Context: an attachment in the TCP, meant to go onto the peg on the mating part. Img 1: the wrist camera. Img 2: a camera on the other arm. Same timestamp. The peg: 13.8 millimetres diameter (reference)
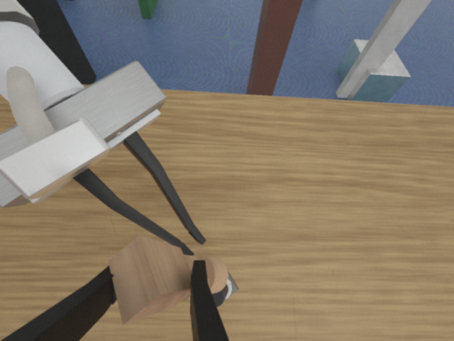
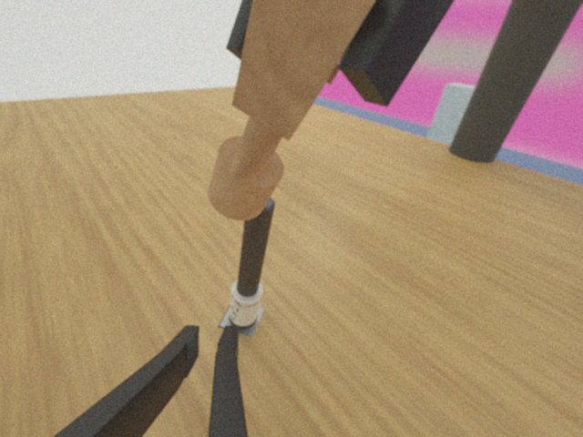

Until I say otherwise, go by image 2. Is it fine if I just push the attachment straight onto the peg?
Not yet. Swing the attachment's tail end 12° left and 17° to the far side, pivoting on its leading end. Shift the attachment 10.8 mm right and 10.2 mm to the far side. Then slide it straight on.
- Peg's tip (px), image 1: (215, 296)
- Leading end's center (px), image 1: (213, 274)
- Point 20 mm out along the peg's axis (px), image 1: (213, 299)
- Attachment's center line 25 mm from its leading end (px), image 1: (196, 275)
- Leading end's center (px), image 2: (237, 196)
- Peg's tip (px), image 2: (261, 200)
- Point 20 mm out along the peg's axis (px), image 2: (267, 162)
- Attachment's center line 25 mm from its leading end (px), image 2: (255, 154)
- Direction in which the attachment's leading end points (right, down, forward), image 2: [-0.41, 0.52, 0.75]
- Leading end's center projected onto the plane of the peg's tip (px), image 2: (235, 210)
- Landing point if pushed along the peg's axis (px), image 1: (214, 274)

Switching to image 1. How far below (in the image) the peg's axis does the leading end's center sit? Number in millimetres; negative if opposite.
-14.8

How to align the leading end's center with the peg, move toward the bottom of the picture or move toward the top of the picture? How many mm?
14.8 mm down

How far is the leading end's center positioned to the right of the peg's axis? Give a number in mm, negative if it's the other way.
-1.3

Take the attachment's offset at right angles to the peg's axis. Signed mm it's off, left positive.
1.3 mm
